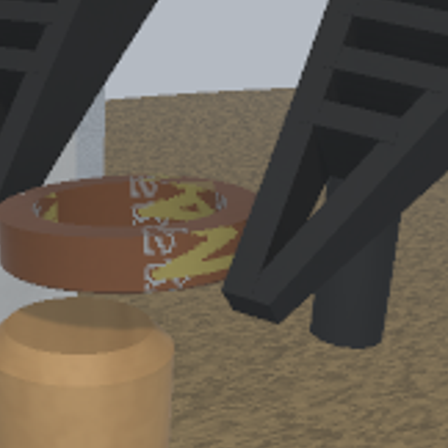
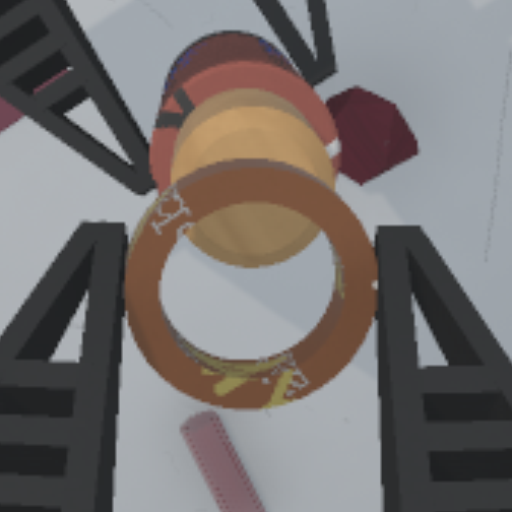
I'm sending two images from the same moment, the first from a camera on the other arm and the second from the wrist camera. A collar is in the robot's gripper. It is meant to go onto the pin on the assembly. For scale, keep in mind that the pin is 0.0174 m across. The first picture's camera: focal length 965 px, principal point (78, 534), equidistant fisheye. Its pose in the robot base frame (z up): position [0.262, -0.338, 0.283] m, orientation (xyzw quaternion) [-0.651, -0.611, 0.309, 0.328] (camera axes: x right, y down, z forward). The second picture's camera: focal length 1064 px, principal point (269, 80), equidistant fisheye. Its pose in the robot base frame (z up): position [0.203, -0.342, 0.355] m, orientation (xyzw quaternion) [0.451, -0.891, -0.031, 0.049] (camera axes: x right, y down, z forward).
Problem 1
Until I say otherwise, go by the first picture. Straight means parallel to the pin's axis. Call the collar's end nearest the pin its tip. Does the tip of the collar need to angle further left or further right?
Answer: Further left
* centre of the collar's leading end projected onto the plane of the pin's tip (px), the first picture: (130, 299)
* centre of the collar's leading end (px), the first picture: (131, 252)
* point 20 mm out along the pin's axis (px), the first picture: (78, 105)
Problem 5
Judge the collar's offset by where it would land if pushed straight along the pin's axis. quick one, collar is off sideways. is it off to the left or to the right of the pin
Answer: to the right
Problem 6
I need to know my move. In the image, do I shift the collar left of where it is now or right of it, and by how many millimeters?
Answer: Left of it, 5 mm
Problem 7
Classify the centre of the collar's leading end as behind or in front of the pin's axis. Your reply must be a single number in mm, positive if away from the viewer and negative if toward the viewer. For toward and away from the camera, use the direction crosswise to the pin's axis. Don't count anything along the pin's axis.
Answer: +6
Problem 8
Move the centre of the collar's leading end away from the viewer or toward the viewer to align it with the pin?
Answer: toward
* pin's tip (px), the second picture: (253, 192)
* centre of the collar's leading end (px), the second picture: (247, 277)
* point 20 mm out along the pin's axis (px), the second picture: (265, 243)
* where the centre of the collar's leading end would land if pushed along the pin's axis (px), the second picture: (245, 264)
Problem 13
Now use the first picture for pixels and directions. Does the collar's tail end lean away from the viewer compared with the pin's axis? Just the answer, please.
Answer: yes
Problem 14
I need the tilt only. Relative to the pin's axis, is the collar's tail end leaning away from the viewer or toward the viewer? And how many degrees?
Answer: 2° away
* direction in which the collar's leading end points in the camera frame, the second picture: [-0.14, -0.12, 0.98]
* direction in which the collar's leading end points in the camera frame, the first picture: [0.06, 0.84, 0.55]
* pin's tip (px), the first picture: (78, 323)
